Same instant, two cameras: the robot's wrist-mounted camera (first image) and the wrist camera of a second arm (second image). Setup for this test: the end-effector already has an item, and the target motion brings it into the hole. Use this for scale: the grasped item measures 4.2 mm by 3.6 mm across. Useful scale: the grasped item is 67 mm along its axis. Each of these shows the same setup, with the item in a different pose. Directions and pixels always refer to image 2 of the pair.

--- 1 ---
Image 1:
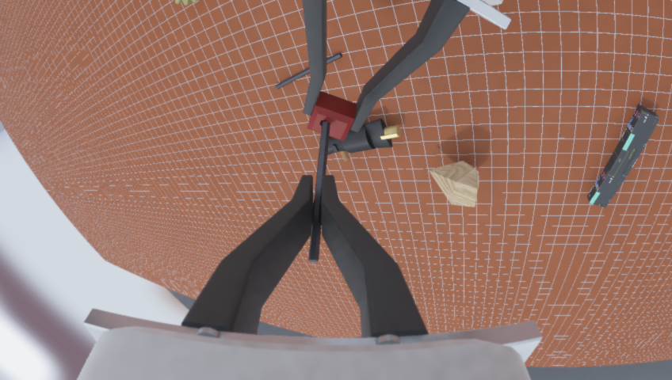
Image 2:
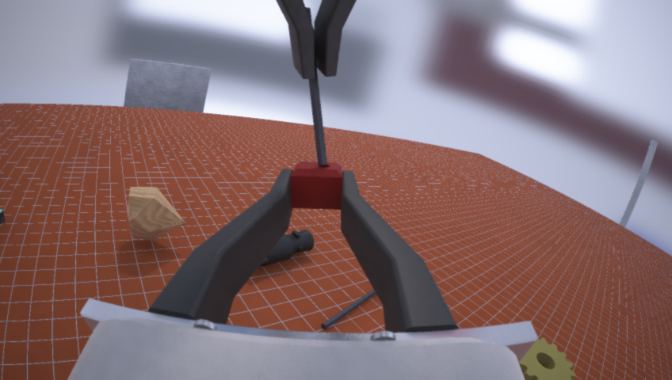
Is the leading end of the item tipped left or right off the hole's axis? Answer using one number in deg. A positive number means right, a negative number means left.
8
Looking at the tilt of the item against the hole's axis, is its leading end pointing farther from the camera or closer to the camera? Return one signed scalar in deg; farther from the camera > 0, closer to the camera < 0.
-13
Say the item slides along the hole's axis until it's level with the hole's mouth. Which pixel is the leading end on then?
[322, 166]

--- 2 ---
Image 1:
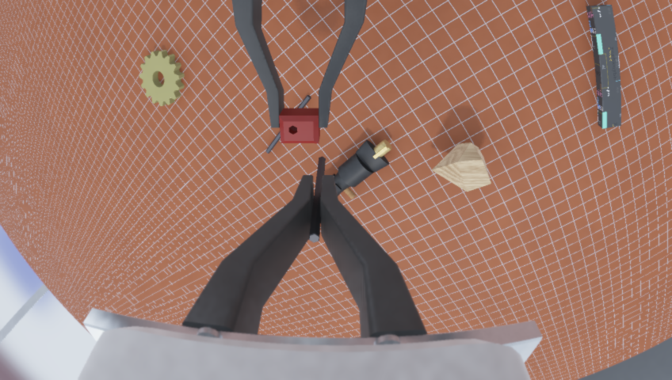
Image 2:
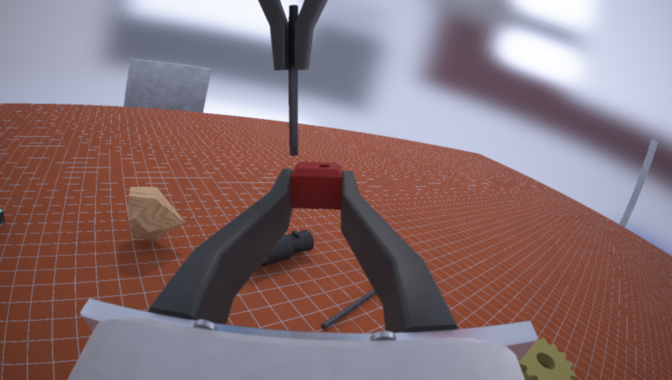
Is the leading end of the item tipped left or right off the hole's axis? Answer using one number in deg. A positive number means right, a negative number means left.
1
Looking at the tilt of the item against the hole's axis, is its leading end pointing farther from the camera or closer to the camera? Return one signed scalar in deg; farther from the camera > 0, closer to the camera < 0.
2
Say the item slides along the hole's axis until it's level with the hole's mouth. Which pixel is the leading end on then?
[294, 155]

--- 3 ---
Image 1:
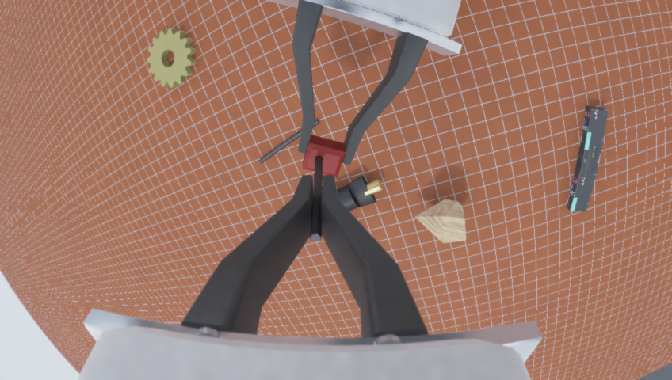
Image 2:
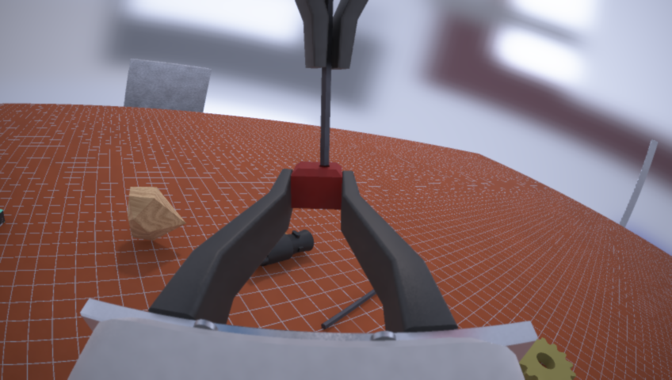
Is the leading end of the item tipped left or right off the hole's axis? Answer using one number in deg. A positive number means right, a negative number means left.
0
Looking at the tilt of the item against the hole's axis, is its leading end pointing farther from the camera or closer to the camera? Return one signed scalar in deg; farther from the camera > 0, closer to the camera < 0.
0
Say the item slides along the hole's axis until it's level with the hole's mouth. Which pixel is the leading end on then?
[324, 165]

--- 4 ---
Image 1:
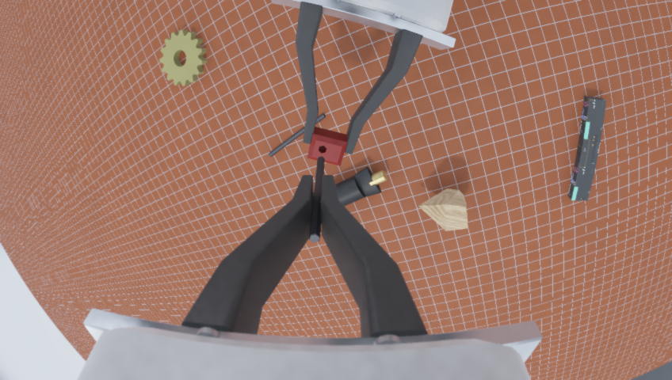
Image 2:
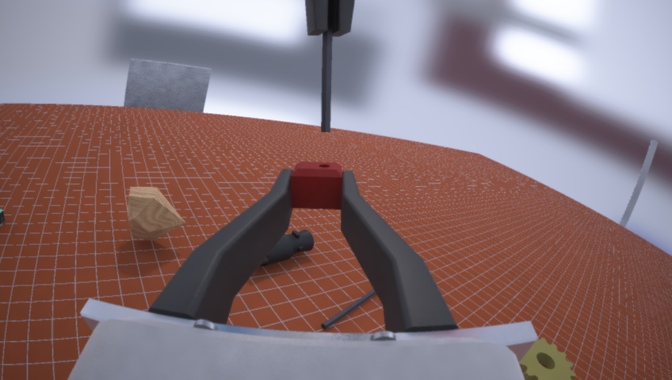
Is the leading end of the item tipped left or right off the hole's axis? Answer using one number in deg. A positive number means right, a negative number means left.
1
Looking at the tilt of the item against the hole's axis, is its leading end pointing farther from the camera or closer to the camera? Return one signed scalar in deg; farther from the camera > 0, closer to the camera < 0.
0
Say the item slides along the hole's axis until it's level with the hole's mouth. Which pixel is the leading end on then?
[324, 165]
